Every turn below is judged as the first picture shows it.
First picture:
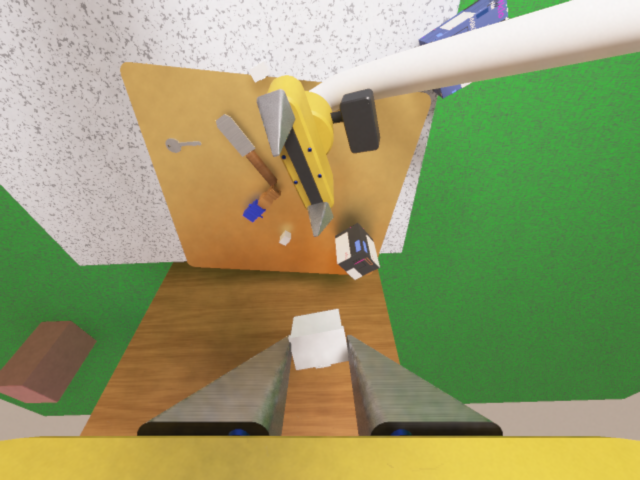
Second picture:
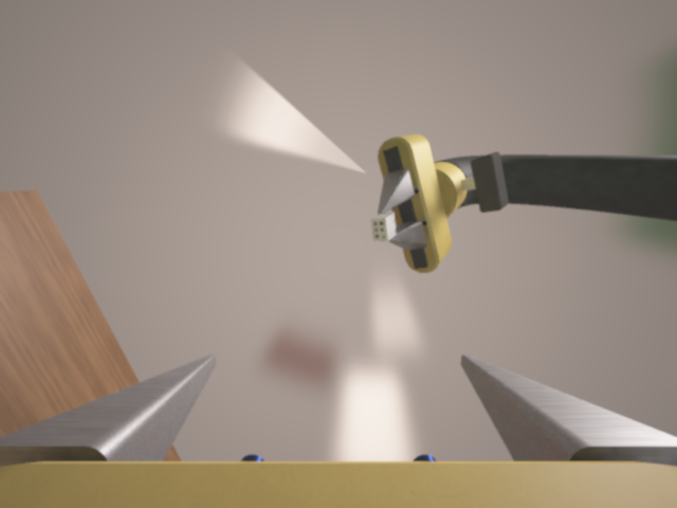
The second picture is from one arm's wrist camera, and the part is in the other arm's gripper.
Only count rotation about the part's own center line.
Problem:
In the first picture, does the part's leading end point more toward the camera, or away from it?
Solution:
Away
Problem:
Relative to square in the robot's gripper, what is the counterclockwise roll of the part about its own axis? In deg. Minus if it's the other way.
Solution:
11
